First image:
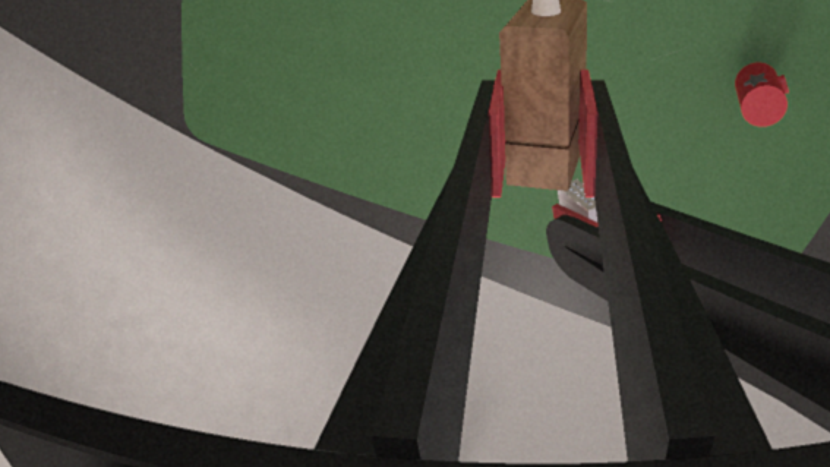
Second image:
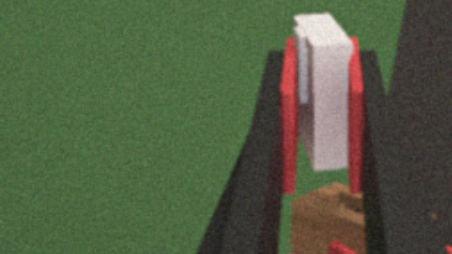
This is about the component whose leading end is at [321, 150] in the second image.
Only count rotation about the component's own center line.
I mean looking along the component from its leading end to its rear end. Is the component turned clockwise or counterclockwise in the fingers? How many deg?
clockwise, 12°

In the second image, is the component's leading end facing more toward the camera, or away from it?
away
